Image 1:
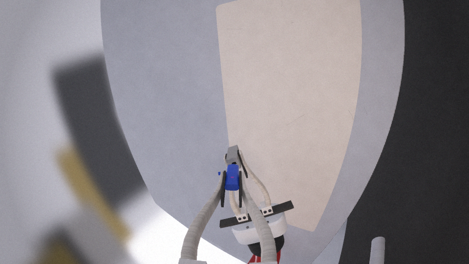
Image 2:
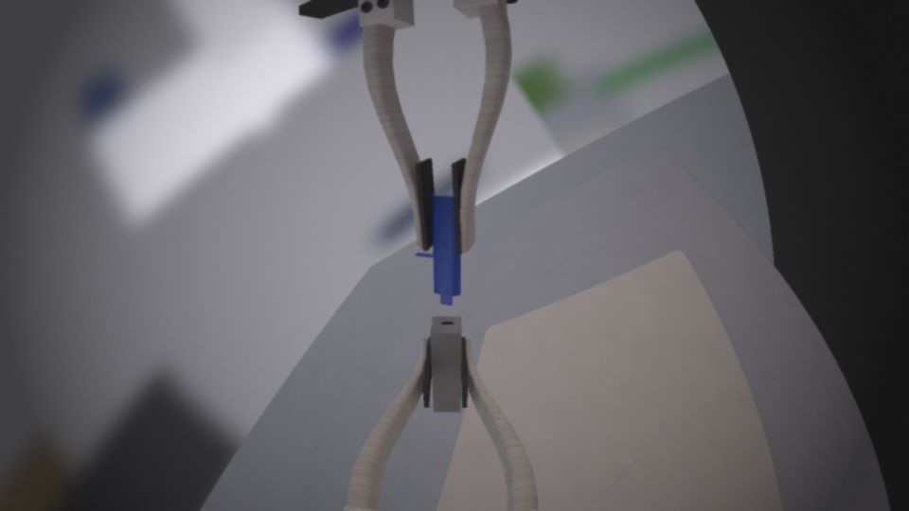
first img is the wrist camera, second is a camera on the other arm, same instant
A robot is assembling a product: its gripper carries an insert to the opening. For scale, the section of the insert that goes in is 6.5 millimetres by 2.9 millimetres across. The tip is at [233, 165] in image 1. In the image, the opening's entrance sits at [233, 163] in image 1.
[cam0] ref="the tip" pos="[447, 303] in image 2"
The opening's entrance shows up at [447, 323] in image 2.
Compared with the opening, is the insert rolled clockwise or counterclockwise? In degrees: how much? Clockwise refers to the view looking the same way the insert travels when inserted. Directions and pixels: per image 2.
Hard to tell from this view: somewhere between 41.0° clockwise and 5.0° clockwise. I'd look again from closer, or from another side.

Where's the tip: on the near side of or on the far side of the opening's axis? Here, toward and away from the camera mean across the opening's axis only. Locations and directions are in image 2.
Far side

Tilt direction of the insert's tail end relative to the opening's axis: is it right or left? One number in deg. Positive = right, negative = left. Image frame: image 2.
0.0
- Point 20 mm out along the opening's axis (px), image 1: [233, 169]
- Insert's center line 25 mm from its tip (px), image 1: [232, 173]
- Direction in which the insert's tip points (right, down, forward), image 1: [0.02, -0.21, 0.98]
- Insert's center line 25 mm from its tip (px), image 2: [446, 256]
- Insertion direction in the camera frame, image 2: [0.00, 0.95, 0.30]
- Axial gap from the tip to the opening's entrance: 10 mm
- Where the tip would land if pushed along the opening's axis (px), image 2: [447, 321]
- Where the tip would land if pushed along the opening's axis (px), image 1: [233, 162]
